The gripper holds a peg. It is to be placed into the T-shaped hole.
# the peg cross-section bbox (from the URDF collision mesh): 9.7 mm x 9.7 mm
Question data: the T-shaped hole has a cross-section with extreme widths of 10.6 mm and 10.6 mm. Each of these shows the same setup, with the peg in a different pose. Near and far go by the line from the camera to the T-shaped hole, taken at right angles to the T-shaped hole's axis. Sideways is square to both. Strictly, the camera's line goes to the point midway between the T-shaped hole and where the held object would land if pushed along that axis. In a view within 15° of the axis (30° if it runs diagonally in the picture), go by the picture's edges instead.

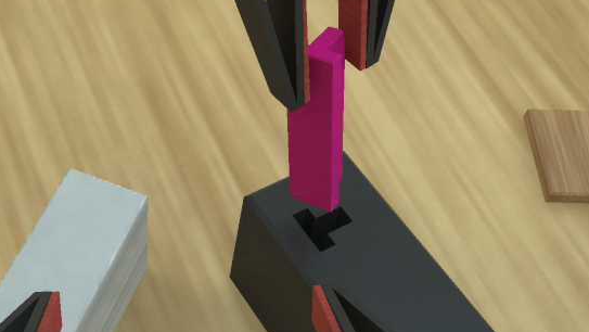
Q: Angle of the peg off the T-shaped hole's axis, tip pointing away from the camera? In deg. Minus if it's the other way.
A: -8

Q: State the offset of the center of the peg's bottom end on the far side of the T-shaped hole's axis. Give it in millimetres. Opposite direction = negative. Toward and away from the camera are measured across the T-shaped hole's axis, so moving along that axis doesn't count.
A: 2.6

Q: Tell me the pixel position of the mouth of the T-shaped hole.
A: (326, 223)

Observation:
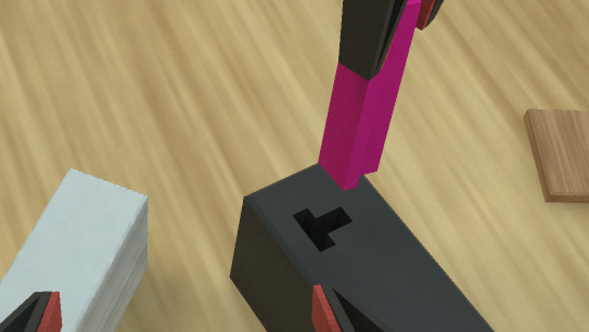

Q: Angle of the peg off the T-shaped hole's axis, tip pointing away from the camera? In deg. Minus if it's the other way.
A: -15

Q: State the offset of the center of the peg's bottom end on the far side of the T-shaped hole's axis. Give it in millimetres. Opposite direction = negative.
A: 1.6

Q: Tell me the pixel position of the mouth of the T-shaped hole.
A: (326, 223)
